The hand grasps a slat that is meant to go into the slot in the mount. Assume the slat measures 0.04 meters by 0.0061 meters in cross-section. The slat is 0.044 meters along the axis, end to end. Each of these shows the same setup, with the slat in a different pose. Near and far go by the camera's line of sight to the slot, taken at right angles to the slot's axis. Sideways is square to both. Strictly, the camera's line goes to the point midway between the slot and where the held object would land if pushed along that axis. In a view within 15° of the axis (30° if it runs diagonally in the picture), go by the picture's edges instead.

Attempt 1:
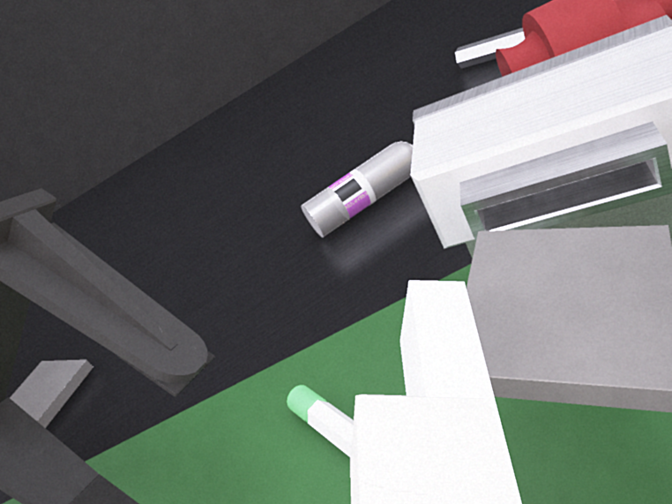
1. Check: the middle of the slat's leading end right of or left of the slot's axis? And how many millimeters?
Left, 1.5 mm
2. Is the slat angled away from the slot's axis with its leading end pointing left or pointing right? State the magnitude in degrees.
Right, 10°
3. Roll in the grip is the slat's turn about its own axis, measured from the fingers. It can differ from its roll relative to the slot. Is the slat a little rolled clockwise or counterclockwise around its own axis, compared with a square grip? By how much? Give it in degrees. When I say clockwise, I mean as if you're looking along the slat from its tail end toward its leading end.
Counterclockwise, 19°
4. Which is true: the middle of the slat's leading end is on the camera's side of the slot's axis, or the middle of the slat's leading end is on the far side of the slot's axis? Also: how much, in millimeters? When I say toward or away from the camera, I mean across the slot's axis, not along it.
Far side, 2.7 mm
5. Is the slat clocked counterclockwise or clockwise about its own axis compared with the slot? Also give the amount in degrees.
Clockwise, 10°
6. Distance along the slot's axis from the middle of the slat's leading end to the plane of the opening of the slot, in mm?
11.9 mm

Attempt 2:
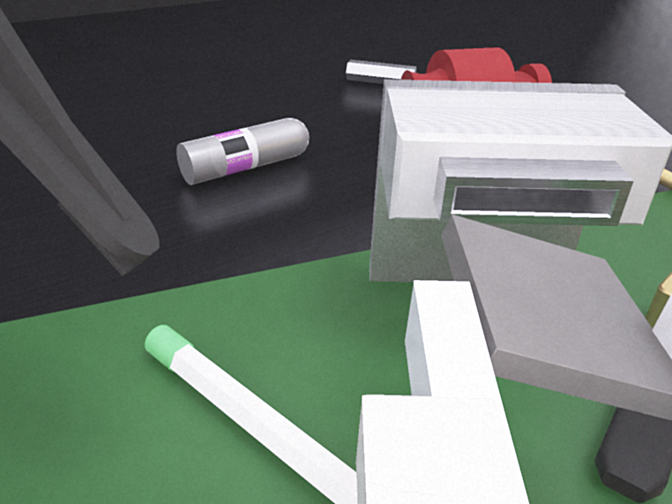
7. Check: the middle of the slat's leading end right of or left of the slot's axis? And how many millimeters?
Left, 7.2 mm
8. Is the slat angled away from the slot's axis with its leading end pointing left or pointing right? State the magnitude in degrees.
0°
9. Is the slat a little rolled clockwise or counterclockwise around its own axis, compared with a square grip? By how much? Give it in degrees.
Clockwise, 17°
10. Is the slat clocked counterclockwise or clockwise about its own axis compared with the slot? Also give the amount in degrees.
Clockwise, 17°
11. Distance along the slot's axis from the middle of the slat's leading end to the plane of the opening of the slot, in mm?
17.4 mm

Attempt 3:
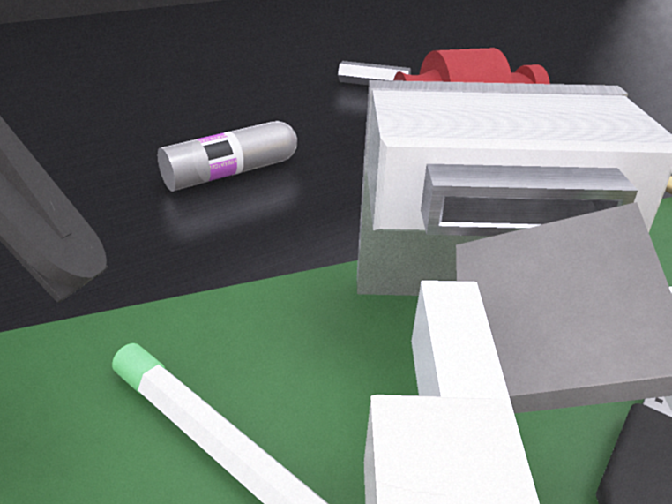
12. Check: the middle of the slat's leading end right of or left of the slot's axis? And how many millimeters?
Right, 0.6 mm
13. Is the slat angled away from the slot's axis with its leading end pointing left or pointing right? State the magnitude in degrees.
Right, 12°
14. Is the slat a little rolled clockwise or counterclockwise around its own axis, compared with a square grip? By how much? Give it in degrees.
Counterclockwise, 28°
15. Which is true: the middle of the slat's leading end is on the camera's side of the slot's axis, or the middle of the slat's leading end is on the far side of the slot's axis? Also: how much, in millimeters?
Far side, 3.4 mm
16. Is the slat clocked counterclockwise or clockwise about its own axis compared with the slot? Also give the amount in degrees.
Counterclockwise, 27°
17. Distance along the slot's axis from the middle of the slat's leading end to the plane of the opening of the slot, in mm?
5.2 mm

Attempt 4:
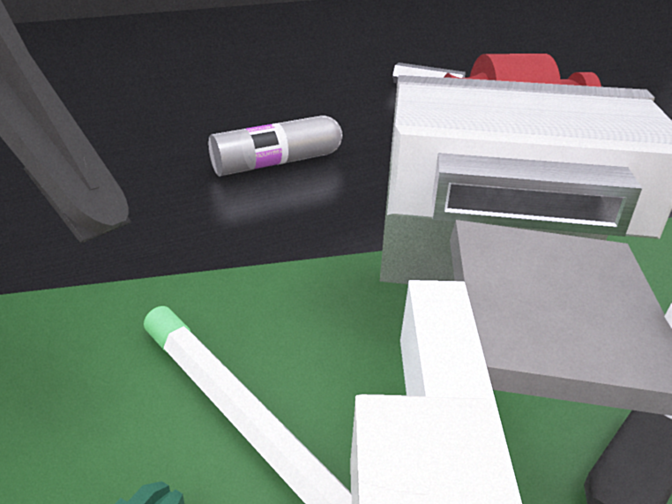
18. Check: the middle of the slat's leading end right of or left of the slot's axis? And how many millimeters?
Left, 1.6 mm
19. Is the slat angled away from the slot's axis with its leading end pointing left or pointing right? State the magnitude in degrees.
Left, 1°
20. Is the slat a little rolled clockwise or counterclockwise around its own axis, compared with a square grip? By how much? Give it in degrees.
Clockwise, 5°
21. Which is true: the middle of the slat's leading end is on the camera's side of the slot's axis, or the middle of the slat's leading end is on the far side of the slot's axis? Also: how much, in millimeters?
Far side, 3.7 mm
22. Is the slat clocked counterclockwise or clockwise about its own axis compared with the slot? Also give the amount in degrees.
Clockwise, 5°
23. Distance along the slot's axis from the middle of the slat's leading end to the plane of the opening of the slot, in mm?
10.7 mm
